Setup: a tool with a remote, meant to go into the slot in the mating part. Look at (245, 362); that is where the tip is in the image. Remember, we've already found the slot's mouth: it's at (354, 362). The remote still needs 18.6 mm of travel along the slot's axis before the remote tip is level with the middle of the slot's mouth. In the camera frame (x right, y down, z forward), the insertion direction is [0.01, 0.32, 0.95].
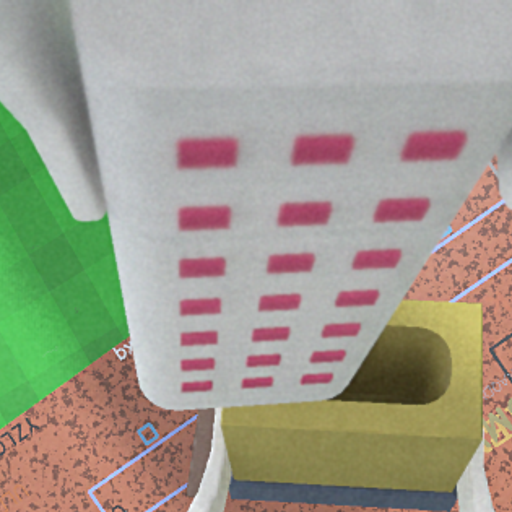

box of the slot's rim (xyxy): [257, 320, 451, 405]
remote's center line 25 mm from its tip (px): (255, 314)
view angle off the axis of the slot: 23.8 degrees
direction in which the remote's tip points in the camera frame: [-0.11, 0.22, 0.97]
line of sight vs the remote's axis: 17.6 degrees
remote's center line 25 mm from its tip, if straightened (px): (236, 298)
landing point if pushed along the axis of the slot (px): (251, 399)

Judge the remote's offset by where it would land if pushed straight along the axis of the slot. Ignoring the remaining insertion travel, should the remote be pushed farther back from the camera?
Yes.

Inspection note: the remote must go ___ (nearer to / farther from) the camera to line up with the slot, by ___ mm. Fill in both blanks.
Farther from, 8.3 mm

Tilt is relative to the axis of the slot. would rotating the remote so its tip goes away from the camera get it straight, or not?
no

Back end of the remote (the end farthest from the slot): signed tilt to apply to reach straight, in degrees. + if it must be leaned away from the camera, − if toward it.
6.2°

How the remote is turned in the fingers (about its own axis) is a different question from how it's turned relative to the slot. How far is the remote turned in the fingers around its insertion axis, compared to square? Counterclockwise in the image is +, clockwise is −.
4.9°

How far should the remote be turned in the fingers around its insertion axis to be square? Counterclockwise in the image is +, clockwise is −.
-4.9°

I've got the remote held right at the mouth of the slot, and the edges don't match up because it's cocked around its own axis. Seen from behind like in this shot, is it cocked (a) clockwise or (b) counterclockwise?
b

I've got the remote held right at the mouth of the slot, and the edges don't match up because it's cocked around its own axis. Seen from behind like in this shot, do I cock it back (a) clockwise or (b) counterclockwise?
a
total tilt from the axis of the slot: 9.5 degrees
